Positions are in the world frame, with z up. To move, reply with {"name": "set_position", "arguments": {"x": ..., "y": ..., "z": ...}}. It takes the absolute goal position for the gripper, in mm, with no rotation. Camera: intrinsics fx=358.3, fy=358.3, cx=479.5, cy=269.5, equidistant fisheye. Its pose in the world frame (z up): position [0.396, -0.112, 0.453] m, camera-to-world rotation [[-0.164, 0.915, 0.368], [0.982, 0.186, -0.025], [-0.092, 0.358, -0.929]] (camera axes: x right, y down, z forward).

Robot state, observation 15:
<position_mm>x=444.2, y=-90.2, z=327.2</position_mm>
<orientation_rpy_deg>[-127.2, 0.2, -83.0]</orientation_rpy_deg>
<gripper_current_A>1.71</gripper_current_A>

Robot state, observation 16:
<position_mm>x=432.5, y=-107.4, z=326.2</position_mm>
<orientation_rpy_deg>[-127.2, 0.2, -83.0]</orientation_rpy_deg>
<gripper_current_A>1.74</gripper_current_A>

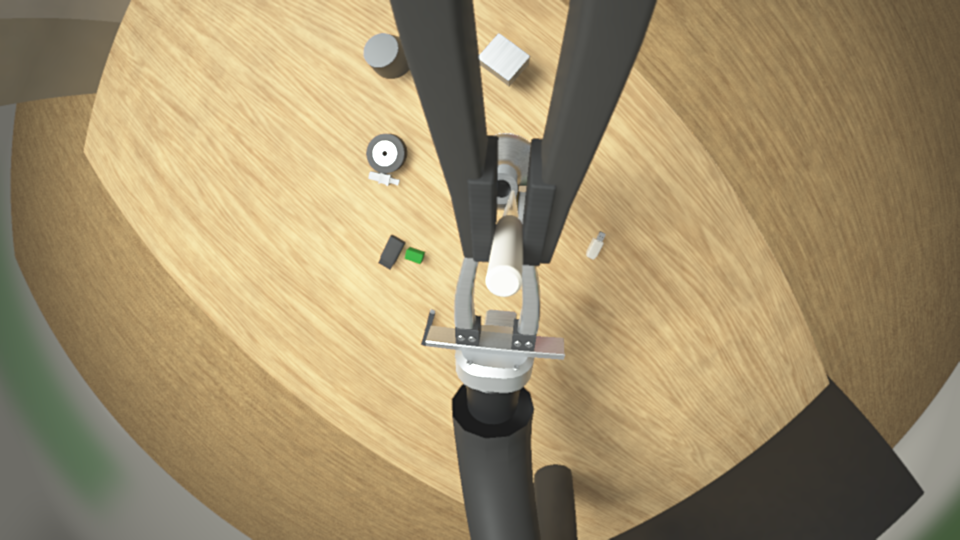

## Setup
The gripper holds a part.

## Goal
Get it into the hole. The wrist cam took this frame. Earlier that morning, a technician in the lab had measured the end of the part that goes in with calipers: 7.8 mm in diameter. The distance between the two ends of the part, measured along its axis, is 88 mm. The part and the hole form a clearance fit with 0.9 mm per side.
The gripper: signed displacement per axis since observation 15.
x=-11.7, y=-17.2, z=-1.0

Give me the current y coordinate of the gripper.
-107.4

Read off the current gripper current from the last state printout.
1.74 A
